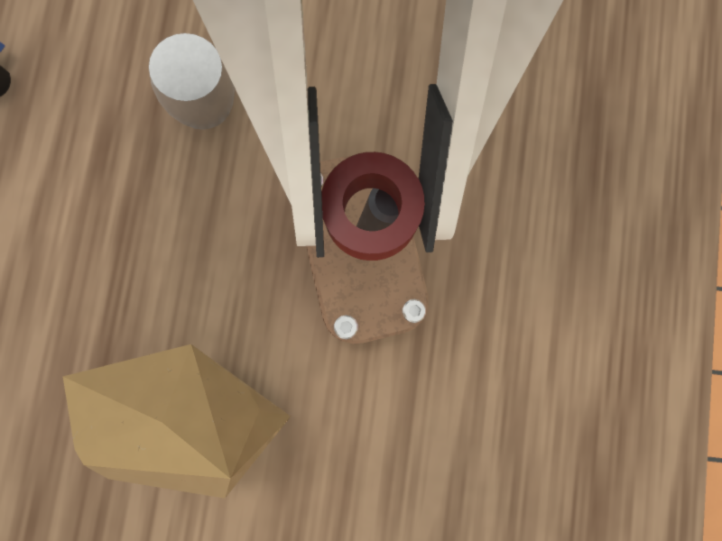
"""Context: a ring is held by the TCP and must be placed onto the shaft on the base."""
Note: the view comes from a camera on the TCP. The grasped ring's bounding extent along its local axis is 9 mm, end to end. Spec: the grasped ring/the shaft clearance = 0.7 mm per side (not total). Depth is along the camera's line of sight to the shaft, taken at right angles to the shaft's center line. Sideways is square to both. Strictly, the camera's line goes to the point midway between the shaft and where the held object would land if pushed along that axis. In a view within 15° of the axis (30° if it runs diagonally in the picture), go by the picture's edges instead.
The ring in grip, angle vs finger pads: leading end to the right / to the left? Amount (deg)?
4° right
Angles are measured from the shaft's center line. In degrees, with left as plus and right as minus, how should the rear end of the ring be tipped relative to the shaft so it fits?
-5°
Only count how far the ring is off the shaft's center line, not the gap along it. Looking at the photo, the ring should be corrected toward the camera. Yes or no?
No
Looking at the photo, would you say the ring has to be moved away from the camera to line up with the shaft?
Yes
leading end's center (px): (371, 214)
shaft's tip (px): (391, 200)
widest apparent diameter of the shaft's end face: 32 px
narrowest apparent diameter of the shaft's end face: 31 px
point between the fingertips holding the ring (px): (371, 233)
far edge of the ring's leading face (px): (394, 174)
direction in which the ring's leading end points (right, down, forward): [0.01, 0.12, 0.99]
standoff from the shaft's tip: 3 mm
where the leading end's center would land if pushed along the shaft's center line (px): (369, 218)
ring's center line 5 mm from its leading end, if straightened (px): (374, 207)
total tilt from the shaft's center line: 6°
